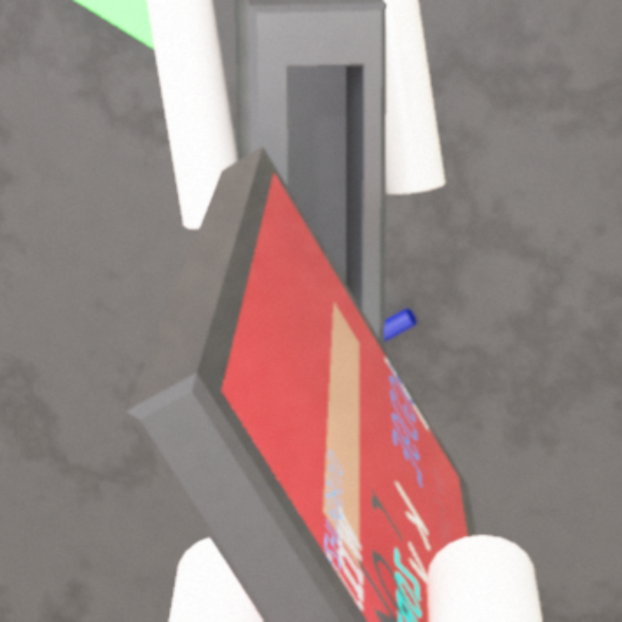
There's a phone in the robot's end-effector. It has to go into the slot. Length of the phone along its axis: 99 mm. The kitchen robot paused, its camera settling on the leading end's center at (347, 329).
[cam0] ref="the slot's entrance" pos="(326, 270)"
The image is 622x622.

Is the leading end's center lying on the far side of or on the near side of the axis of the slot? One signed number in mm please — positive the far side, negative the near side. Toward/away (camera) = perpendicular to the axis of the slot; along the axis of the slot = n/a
5.1
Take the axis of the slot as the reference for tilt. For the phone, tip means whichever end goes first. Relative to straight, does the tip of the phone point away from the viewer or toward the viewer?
away
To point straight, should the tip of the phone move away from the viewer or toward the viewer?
toward
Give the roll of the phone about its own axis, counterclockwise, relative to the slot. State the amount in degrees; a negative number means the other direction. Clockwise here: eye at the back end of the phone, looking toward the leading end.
30
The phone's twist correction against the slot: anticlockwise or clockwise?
The twist correction is clockwise.
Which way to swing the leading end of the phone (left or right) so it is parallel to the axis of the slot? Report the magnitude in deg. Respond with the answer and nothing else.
6 deg left
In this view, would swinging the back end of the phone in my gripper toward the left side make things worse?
Yes
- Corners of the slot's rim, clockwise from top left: (288, 67), (363, 65), (362, 456), (292, 460)
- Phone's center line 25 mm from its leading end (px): (346, 387)
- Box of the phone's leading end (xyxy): [230, 153, 459, 496]
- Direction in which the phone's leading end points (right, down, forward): [0.01, -0.22, 0.98]
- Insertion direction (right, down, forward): [-0.13, -0.27, 0.95]
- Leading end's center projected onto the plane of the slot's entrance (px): (336, 296)
